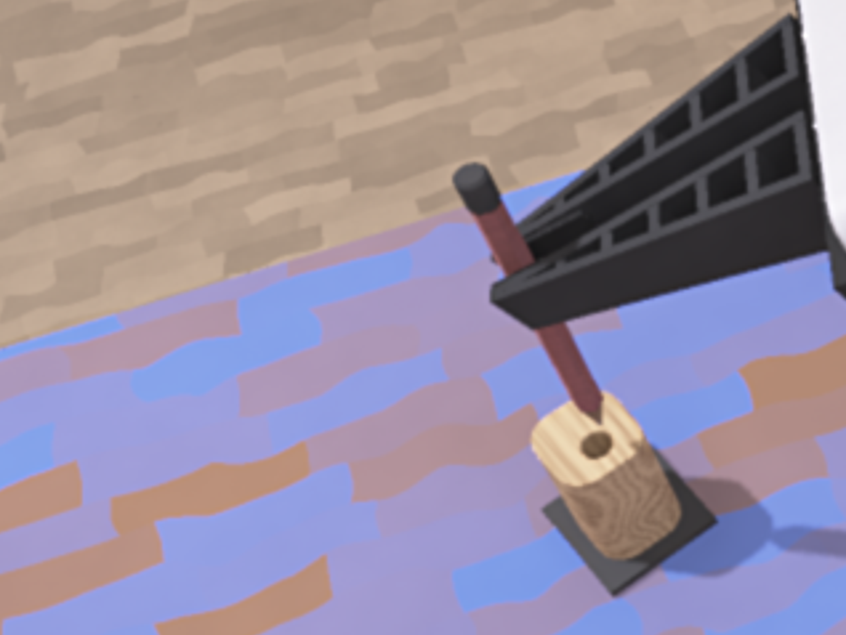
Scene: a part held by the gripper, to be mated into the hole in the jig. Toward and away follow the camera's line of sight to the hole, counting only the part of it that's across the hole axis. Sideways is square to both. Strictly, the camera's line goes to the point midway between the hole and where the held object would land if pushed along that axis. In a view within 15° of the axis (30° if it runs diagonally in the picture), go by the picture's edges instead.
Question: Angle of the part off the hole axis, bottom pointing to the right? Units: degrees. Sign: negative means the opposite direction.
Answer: 0.0
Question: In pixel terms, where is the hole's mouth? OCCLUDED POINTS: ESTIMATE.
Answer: (596, 444)
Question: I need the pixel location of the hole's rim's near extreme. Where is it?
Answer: (603, 456)
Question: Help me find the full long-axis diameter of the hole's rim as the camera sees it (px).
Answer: 34 px
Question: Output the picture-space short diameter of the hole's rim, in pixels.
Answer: 26 px
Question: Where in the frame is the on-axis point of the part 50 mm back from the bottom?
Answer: (553, 333)
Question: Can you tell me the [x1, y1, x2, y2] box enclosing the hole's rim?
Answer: [580, 431, 613, 458]
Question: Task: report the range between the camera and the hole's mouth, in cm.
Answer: 59.5 cm
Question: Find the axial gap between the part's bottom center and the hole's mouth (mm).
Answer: 10.7 mm
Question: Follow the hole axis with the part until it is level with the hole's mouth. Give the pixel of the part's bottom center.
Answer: (610, 442)
